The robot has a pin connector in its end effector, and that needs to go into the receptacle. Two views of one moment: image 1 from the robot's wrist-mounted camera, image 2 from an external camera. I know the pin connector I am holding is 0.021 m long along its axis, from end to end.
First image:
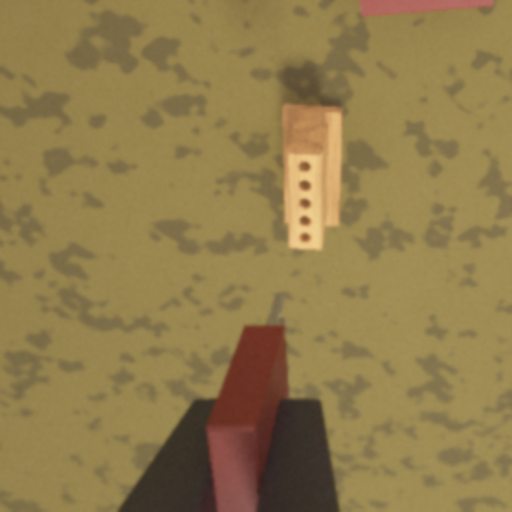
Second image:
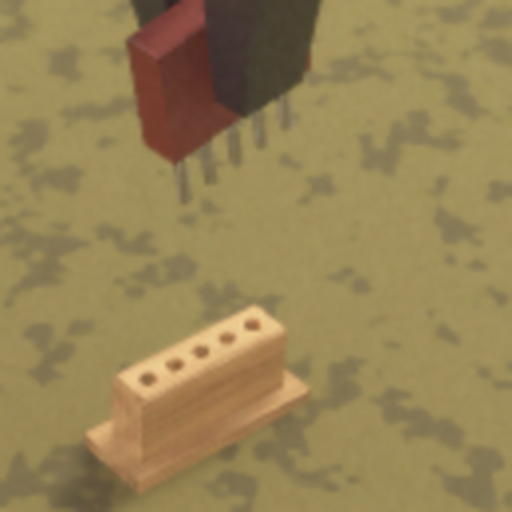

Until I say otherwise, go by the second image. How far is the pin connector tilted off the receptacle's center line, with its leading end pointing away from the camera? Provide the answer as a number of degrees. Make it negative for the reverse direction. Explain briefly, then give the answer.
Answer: If it were straight, the pin connector would be seen about 55° from end-on
It's seen about 47° from end-on
Its back end leans 55 - 47 = 8° closer to the camera, so its leading end points farther from the camera
Answer: 8
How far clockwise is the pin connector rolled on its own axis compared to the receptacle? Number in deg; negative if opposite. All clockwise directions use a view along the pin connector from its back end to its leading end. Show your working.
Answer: Across its leading end, its midline runs from (180, 203) to (291, 123)
Matched to the receptacle, that would run from (177, 201) to (294, 125)
So it's rolled about 4° counterclockwise
Answer: -4
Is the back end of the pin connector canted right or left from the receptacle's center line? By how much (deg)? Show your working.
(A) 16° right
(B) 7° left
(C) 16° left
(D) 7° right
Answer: Leading end at (236, 162)
10 mm back along its center line: (226, 87)
If it were straight, that would be at (239, 78)
The difference has a component of 13.2 px left
At about 10.29 px/mm, that's 13.2 / 10.29 = 1.3 mm
Its back end leans asin(1.3 / 10) = 7° that way, so its leading end points right
Answer: B
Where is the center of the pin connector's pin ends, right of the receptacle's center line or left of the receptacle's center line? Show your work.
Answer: Leading end at (236, 162), receptacle at (200, 350)
Gap along the axis ≈ 21.9 mm
Pushed straight in, it lands at (230, 332)
Its miss has a component of 29.5 px right
Scale that way ≈ 9.54 px/mm
Offset = 29.5 / 9.54 = 3.1 mm
Answer: Right
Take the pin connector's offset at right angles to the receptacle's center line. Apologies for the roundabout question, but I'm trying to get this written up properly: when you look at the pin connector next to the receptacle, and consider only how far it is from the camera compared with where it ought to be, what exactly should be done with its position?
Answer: Move it closer to the camera
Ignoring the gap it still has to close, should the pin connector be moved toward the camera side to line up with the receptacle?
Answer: Yes
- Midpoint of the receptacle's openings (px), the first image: (304, 203)
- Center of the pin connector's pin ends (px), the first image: (282, 344)
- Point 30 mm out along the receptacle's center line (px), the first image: (265, 380)
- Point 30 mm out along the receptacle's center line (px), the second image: (206, 111)
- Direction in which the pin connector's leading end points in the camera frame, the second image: [0.10, 0.75, 0.65]
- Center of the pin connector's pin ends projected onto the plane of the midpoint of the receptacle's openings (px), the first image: (307, 225)
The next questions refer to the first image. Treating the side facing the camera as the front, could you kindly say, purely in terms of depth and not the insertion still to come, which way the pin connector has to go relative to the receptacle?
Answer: Toward the front
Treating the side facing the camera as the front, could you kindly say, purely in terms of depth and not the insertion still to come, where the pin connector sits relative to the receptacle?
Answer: Behind it
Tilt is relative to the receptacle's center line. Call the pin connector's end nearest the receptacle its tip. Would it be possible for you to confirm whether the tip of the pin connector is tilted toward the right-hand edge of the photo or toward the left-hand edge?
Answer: It is tilted toward the right-hand edge.
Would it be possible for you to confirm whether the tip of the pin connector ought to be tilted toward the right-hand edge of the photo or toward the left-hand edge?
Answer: It ought to be tilted toward the left-hand edge.
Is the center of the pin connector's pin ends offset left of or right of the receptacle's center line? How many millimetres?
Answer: 1.1 mm right
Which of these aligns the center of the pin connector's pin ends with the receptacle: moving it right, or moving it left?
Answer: Left
